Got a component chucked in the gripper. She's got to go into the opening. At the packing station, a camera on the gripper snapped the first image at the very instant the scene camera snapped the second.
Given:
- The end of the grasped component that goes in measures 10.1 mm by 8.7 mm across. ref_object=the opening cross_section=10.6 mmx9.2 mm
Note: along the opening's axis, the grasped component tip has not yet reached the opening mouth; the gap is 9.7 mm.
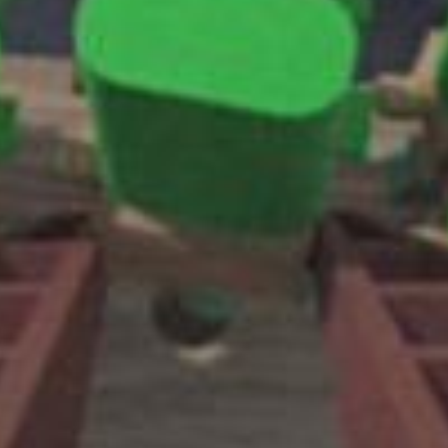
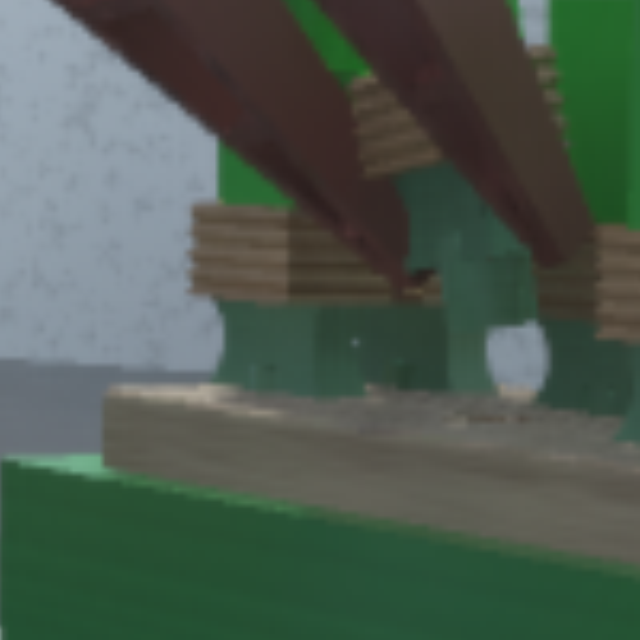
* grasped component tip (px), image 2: [488, 330]
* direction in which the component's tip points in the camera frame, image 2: [0.14, 0.99, 0.04]
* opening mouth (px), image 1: [190, 311]
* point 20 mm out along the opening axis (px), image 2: [490, 234]
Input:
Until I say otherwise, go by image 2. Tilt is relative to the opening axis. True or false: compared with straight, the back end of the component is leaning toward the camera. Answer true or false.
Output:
false
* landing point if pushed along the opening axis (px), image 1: [200, 318]
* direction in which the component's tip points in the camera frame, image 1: [0.00, 0.59, 0.81]
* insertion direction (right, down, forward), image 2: [-0.05, 1.00, 0.07]
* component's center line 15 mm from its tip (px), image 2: [468, 192]
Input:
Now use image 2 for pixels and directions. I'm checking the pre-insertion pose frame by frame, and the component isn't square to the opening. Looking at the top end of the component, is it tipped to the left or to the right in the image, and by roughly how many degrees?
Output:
To the left, about 10°
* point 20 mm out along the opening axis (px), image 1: [218, 227]
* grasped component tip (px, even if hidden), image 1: [214, 280]
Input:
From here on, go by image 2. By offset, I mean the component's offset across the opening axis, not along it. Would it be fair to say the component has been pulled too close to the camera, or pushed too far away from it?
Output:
pulled
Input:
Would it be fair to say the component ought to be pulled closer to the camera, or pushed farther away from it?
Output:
pushed
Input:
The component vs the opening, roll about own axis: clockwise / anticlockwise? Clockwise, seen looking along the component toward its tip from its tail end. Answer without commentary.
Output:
clockwise
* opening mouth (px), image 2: [483, 417]
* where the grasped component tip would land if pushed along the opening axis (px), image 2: [485, 419]
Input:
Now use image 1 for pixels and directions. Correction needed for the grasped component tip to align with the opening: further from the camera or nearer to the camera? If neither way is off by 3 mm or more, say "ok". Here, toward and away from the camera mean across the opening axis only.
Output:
ok
